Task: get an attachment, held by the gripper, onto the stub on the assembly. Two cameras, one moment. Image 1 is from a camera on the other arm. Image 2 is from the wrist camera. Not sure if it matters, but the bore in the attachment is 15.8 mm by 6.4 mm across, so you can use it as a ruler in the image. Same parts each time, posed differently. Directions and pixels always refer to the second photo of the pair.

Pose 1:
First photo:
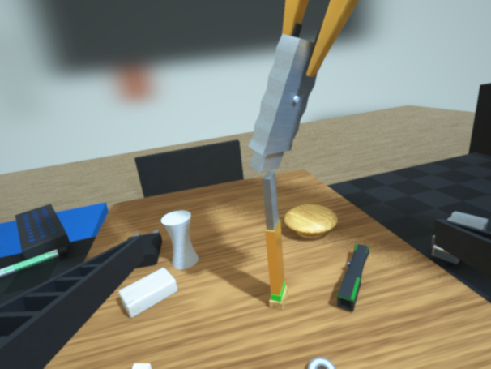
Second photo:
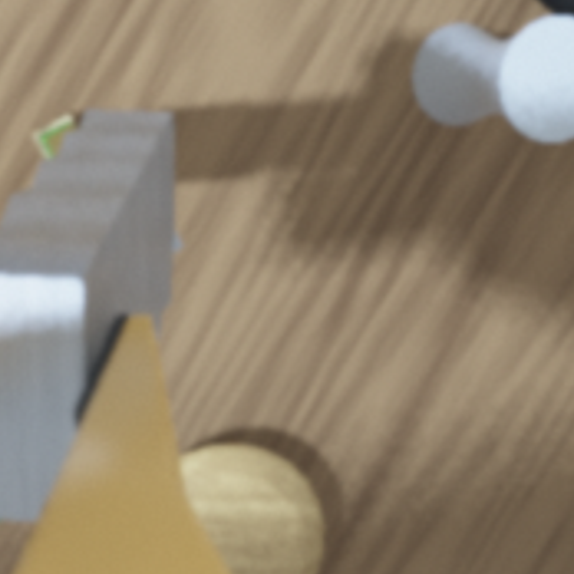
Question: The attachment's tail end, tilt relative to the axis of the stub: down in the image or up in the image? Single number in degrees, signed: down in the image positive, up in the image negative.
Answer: 10
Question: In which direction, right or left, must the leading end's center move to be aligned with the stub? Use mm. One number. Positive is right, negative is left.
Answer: 3
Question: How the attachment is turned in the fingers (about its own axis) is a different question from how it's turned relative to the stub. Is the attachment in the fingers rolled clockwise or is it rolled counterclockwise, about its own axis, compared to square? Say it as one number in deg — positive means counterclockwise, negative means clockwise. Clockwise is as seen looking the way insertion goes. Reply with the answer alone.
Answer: -7
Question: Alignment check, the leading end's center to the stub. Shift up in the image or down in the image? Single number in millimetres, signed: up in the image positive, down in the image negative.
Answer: -7
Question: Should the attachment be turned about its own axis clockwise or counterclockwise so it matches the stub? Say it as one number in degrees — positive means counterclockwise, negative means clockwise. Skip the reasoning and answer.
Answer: 26
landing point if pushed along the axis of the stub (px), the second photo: (134, 176)

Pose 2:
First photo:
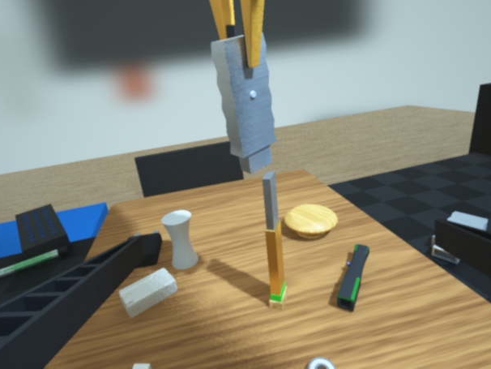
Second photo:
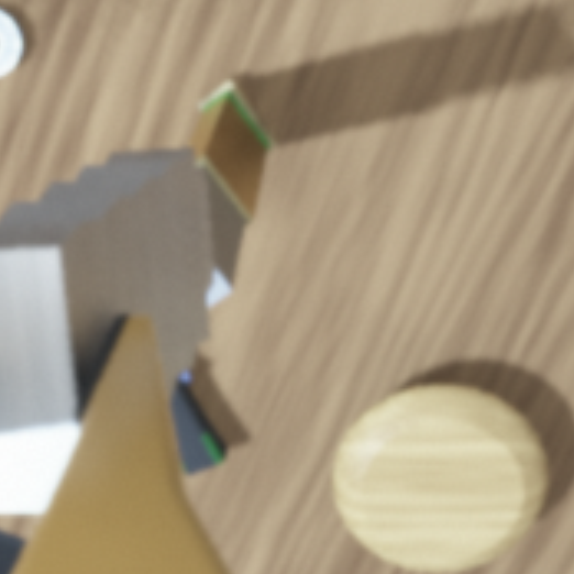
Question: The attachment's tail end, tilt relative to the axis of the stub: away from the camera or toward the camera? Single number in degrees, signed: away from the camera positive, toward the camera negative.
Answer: -5
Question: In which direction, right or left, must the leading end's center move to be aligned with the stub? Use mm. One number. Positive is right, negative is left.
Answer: 4
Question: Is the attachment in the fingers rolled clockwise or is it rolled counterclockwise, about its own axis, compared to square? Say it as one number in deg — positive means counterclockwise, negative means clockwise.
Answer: 0
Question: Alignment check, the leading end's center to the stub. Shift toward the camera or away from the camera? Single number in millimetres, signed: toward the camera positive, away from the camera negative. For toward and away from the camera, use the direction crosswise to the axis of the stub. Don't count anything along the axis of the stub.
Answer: -9
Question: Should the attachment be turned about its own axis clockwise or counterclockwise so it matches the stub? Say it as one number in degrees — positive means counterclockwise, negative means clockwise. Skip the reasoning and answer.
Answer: 32
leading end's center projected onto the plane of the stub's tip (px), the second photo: (187, 210)
